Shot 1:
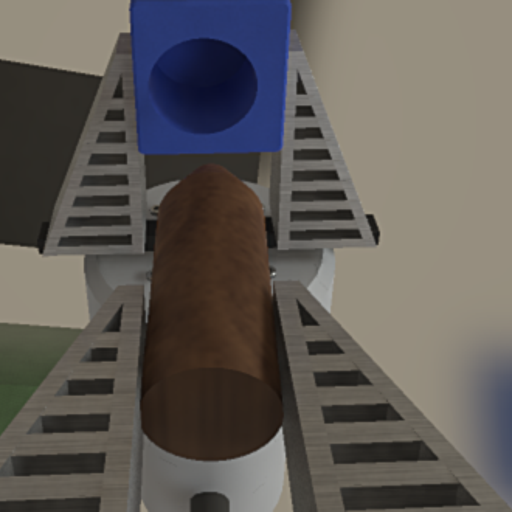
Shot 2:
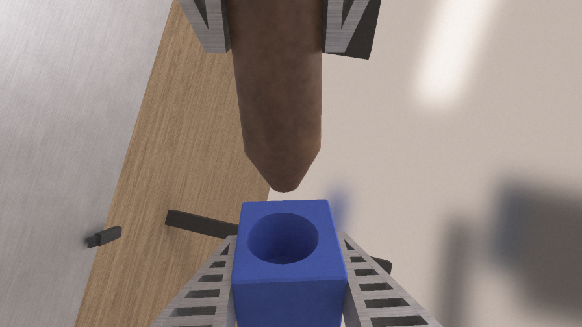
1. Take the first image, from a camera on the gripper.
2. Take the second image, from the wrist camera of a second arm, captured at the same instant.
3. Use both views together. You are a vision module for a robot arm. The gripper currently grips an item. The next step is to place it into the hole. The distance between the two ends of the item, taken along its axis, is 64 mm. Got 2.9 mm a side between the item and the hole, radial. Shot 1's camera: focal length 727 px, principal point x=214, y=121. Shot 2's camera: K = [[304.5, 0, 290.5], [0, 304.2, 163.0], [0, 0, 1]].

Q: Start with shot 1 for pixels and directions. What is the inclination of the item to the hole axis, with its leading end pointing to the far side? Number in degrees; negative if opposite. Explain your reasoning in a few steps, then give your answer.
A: If it were straight, the item would be seen about 36° from end-on
It's seen about 36° from end-on
Its tail end leans 36 - 36 = 0°
=> 0

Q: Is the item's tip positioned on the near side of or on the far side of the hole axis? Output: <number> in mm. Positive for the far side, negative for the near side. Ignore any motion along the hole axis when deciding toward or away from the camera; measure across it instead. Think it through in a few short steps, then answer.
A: Shot 1: leading end at x=210, y=180, hole at x=203, y=88
Shot 2: leading end at x=284, y=184, hole at x=282, y=235
Let g be the gap along the axis, d the offset away from shot 1's camera, and s the offset to the right in shot 1
s ≈ 0.5 mm
In shot 1 it looks 21.5 mm out along the axis: 0.48 g + 0.88 d = 21.5
In shot 2 it looks 16.3 mm out along the axis: 0.73 g - 0.68 d + 0.04 s = 16.3
Solving: g = 29.9 mm, d = 8.1 mm
=> 8.1

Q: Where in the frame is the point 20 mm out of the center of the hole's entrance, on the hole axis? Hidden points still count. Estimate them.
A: x=205, y=128

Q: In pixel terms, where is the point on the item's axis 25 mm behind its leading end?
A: x=210, y=252

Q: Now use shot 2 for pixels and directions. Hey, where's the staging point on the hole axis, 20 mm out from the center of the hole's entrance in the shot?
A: x=281, y=194

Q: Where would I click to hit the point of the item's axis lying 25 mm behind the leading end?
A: x=280, y=111

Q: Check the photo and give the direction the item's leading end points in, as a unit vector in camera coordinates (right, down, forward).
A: [0.04, 0.87, 0.50]

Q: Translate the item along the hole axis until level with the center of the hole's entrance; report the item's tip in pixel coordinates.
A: x=285, y=250

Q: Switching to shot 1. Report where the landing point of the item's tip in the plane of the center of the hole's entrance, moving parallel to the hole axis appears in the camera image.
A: x=206, y=114

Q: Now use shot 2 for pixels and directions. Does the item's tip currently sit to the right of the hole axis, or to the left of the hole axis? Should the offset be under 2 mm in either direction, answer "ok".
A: ok

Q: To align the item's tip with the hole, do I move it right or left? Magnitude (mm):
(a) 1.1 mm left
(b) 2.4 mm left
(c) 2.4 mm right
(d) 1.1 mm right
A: a
